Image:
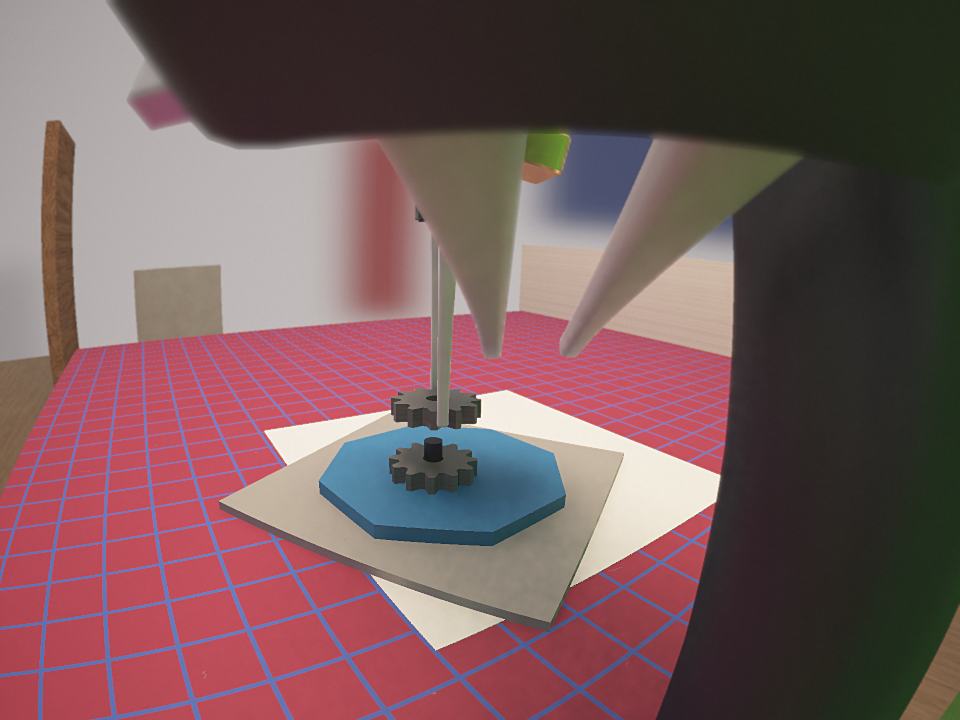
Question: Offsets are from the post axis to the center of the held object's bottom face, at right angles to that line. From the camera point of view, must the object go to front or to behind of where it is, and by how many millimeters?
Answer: To front, 3.7 mm

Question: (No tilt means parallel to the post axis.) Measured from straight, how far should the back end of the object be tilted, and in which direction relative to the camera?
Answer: 2°, toward the camera

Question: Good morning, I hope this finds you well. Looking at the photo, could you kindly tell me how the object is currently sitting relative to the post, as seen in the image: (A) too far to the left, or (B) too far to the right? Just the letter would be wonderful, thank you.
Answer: B

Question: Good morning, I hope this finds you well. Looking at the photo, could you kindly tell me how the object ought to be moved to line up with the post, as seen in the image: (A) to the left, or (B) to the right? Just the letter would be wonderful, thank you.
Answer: A

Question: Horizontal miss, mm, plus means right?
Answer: 1.5 mm
